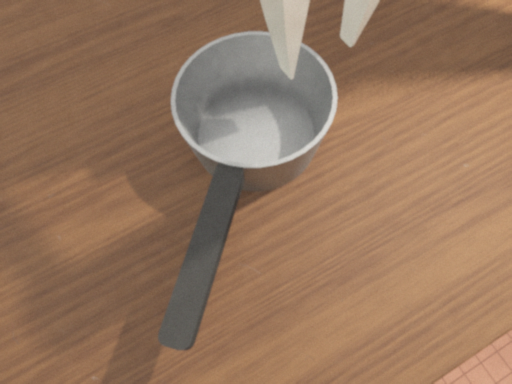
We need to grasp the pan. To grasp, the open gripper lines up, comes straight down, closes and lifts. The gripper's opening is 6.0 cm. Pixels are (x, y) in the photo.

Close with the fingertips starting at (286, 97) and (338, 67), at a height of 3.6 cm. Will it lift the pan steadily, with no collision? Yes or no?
Yes
